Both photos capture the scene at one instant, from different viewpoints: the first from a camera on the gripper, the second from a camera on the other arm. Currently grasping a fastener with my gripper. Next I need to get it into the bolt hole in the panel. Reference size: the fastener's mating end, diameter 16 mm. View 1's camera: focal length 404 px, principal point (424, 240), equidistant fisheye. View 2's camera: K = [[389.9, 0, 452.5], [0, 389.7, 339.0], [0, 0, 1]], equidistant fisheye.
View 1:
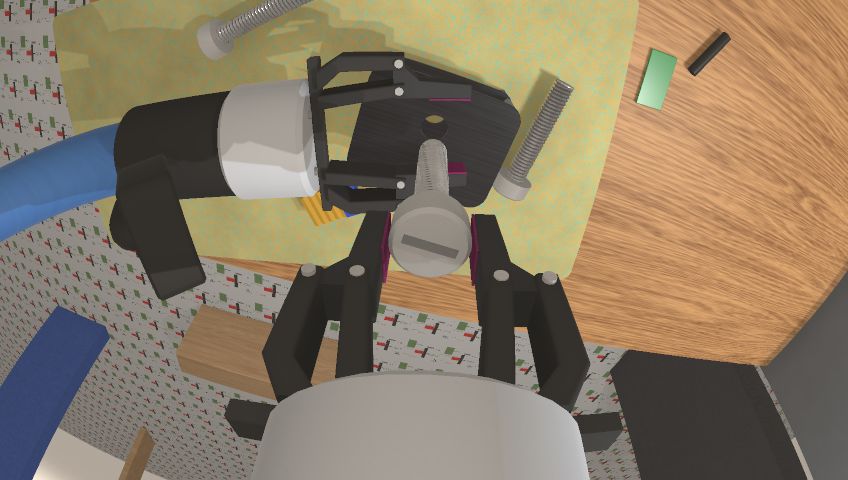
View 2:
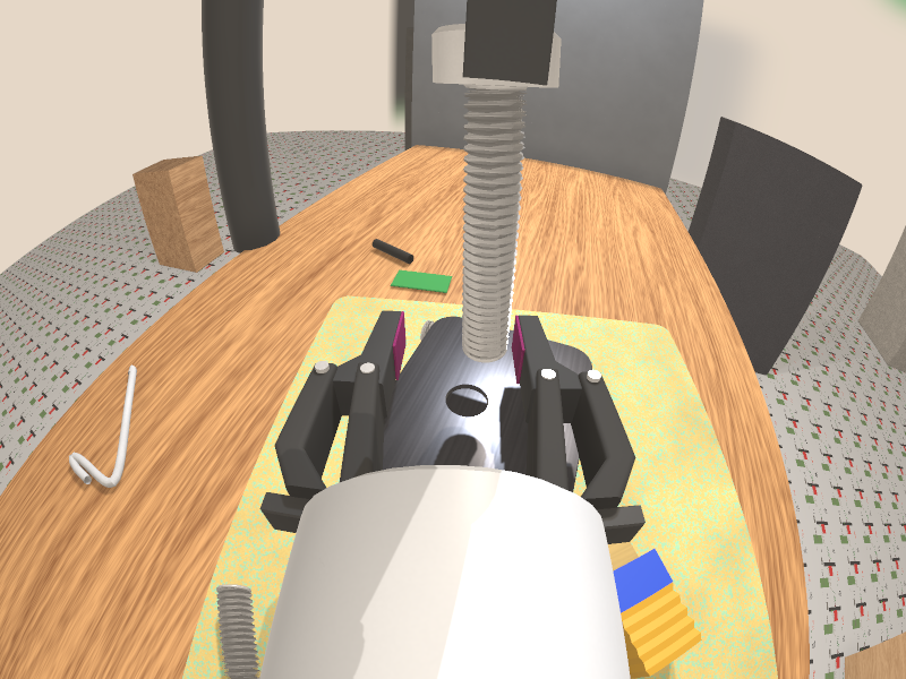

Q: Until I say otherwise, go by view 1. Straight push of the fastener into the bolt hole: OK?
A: No. Swing the fastener's rear end 3.1° away from the camera, pivoting on its tip. Shift the fastener 4.1 mm toward the camera. Then push it straight in.
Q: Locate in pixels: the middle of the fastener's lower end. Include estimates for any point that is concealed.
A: (432, 151)
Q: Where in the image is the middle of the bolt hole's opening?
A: (434, 128)
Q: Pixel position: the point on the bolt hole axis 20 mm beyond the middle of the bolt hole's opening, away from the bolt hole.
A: (434, 139)
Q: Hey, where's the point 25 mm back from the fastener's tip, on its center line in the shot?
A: (432, 167)
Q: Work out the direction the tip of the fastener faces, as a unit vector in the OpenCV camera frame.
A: [0.03, -0.54, 0.84]
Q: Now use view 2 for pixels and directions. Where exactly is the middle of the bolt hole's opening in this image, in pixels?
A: (466, 400)
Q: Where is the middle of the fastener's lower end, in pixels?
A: (484, 348)
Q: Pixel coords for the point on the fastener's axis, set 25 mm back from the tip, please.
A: (488, 287)
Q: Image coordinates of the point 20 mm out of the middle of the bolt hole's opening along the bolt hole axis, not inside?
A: (470, 364)
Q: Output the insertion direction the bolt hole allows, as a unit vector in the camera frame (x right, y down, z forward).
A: [-0.05, 0.76, 0.65]
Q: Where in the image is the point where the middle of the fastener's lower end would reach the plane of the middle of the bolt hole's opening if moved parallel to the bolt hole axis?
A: (477, 401)
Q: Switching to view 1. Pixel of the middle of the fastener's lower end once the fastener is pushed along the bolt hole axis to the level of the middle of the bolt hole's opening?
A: (433, 134)
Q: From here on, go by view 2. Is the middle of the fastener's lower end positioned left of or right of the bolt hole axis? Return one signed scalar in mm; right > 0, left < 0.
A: 4.1
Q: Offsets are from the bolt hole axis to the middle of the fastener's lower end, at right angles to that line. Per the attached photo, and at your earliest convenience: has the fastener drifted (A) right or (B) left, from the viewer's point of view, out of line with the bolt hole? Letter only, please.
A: A
